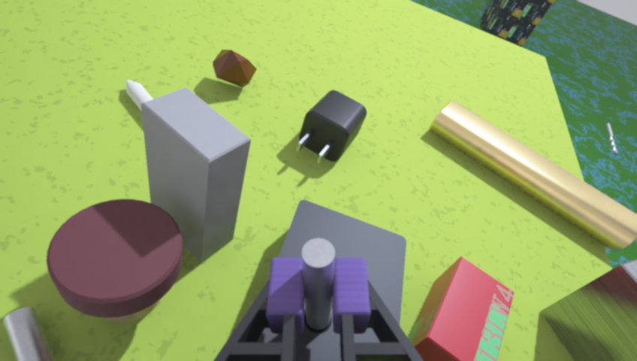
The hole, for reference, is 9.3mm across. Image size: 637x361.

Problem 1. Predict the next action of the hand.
Tilt the held peg's back end 15° right, pivoting on its tip. Then guide it straight in.

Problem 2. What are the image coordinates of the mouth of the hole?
(317, 318)

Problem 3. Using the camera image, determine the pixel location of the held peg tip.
(318, 317)

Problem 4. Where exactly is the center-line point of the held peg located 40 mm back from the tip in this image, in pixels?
(318, 259)

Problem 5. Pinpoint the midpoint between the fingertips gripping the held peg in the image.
(318, 269)

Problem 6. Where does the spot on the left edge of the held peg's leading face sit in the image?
(306, 317)

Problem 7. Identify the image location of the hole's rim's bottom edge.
(317, 332)

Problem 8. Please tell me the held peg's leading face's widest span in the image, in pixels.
25 px

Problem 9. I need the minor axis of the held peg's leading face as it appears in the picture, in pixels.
24 px

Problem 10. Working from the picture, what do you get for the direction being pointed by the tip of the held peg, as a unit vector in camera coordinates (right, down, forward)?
[0.00, 0.65, 0.76]

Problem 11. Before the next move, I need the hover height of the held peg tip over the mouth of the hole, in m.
0.0013 m

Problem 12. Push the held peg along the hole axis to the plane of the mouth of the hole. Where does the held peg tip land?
(317, 318)
